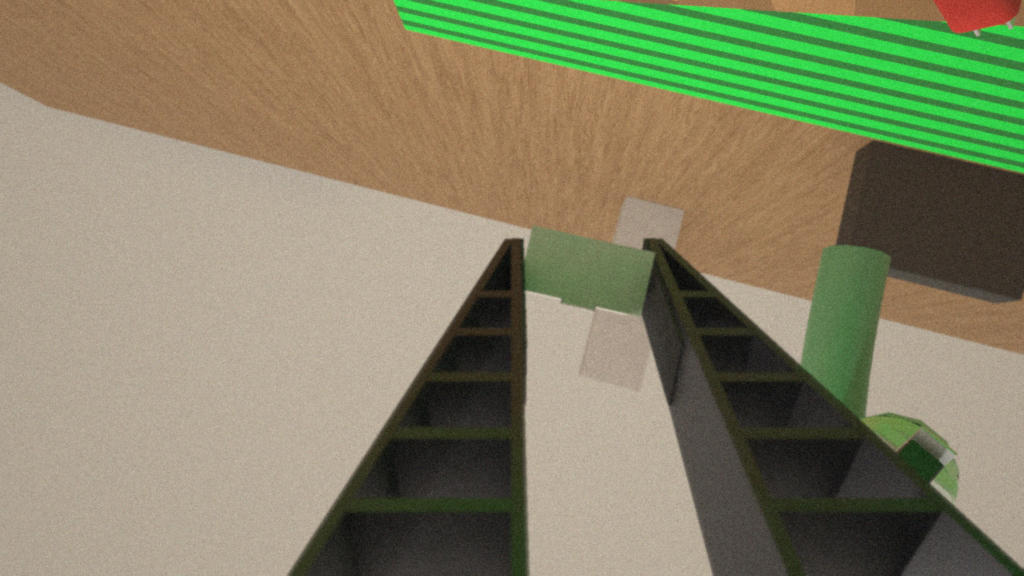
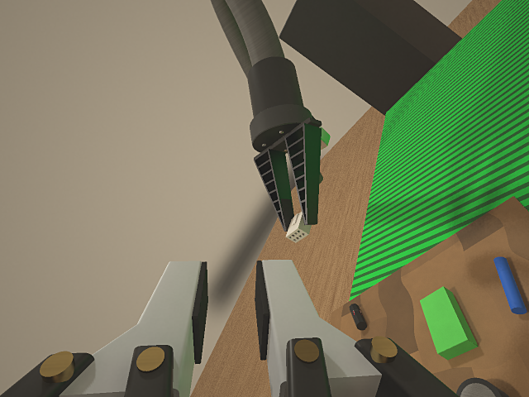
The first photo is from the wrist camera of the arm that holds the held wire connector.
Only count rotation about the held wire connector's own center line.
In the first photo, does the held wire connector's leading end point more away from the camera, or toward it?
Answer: away
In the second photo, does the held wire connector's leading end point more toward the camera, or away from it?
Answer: toward
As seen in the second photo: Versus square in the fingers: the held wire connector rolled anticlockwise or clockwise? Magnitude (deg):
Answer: anticlockwise, 13°
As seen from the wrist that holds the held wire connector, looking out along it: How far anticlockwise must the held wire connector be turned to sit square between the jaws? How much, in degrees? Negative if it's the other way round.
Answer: +13
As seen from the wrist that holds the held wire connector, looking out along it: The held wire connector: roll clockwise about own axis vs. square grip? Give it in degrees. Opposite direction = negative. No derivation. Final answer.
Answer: +13
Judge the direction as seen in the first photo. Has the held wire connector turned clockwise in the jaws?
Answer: yes
